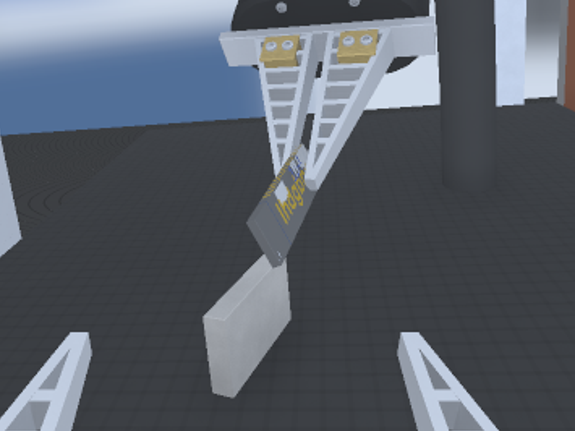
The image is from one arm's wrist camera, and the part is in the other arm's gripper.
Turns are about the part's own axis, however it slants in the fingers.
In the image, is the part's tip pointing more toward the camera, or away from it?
toward
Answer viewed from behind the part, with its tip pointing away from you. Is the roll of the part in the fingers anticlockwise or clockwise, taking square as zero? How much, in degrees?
23.3° clockwise
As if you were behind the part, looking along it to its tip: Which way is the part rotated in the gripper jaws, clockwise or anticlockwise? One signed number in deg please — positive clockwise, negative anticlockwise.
23.3
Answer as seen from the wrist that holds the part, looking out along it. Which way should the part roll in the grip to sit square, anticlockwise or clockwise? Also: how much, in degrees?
23.3° anticlockwise
